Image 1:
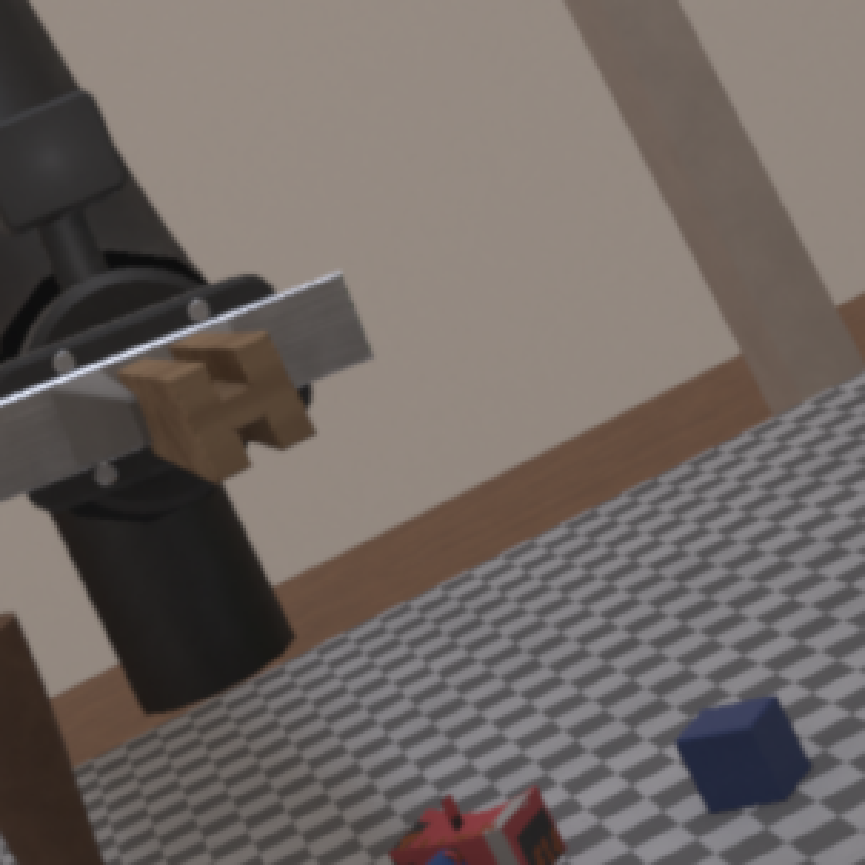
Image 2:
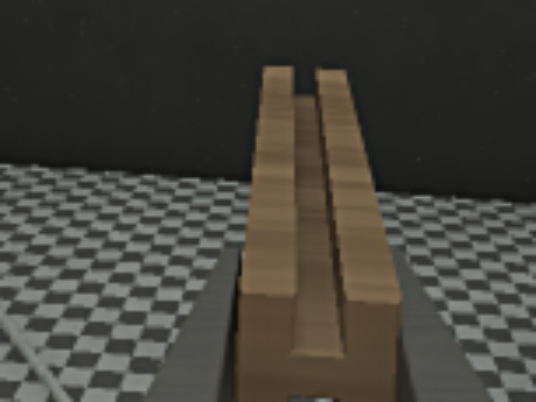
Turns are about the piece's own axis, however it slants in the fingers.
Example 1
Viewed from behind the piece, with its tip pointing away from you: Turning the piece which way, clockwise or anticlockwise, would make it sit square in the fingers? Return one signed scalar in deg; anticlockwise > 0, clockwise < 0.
5
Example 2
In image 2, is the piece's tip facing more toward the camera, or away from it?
away
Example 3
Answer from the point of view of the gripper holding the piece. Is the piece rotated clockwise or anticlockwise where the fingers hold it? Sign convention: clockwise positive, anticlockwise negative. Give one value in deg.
5
